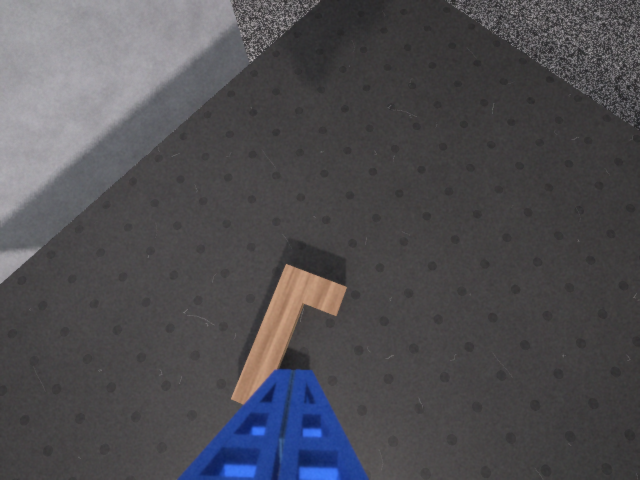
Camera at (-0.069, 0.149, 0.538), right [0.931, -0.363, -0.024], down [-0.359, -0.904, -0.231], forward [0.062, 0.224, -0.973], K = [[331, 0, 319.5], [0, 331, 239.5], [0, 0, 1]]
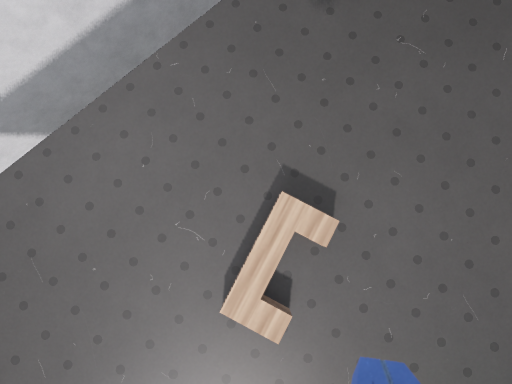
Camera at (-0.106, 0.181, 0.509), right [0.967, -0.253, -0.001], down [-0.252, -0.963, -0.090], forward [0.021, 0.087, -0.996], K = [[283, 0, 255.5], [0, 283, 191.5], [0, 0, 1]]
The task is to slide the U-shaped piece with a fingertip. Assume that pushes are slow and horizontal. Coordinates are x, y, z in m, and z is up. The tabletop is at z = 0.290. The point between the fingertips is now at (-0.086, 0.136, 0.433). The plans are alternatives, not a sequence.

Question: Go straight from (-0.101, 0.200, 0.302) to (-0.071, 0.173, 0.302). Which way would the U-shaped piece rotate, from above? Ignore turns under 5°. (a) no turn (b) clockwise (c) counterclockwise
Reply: b

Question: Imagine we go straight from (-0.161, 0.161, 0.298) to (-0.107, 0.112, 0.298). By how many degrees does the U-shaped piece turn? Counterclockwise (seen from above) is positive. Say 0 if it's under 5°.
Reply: 40

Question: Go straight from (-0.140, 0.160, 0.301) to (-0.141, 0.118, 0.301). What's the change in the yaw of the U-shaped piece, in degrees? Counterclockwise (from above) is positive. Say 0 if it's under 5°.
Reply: 14

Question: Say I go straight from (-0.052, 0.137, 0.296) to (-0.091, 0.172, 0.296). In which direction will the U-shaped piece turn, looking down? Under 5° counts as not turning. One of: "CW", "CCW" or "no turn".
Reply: CCW

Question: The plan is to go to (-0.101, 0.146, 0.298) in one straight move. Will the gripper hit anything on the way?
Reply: Yes.

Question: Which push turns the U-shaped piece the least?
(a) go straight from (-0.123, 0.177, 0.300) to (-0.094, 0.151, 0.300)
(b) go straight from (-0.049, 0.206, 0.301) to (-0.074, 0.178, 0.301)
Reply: (b)

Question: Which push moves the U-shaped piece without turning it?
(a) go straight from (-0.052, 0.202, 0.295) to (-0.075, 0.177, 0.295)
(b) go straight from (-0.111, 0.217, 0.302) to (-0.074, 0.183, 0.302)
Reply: (a)

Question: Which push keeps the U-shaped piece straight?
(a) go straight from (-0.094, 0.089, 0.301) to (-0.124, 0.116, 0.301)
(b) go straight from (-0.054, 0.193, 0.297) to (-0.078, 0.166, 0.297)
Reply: (b)

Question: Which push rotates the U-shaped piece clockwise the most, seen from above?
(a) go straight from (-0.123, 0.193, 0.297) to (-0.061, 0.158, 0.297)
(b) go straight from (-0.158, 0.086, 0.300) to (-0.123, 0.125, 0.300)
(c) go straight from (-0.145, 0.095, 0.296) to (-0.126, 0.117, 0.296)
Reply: (a)
